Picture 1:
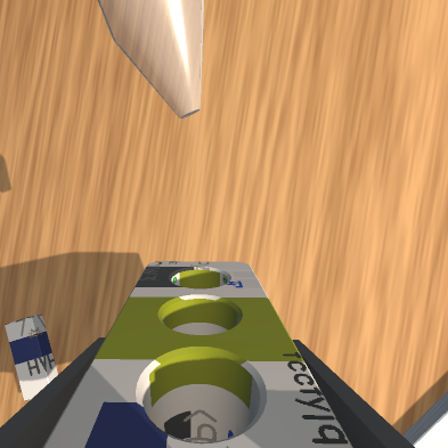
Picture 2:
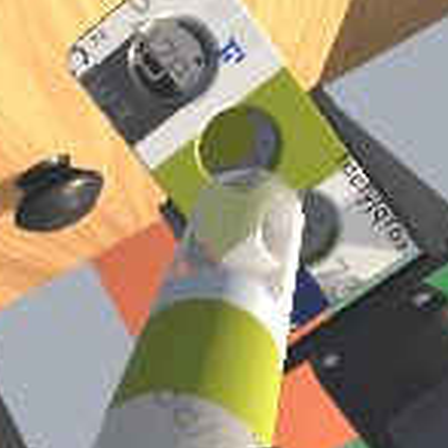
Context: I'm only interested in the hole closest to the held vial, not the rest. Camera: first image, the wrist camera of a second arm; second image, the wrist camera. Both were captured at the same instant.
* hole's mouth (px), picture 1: x=200, y=311
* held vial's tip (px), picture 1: x=190, y=113
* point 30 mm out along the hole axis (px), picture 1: x=200, y=223
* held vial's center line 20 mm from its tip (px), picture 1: x=160, y=25
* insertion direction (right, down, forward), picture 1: [0.00, 0.94, 0.34]
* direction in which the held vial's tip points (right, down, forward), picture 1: [0.36, 0.86, 0.37]
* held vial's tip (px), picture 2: x=258, y=179
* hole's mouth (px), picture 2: x=239, y=147
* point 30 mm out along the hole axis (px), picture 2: x=252, y=158
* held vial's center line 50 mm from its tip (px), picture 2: x=228, y=286
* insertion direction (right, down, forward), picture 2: [0.02, -0.29, 0.96]
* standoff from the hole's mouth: 59.4 mm
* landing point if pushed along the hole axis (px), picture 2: x=230, y=152
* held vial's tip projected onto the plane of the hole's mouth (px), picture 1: x=190, y=311

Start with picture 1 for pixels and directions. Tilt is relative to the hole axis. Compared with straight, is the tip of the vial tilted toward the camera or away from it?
The tip is tilted 3° away from the camera.

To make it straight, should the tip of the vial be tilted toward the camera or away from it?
The tip should be tilted 3° toward the camera.

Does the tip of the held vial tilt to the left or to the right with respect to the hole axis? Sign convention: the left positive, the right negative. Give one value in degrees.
-21

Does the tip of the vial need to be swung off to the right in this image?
No.

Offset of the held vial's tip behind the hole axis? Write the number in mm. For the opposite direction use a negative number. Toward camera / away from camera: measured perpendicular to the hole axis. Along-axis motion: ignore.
0.4

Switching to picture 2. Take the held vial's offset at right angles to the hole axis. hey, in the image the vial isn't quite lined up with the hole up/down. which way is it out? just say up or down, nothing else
down
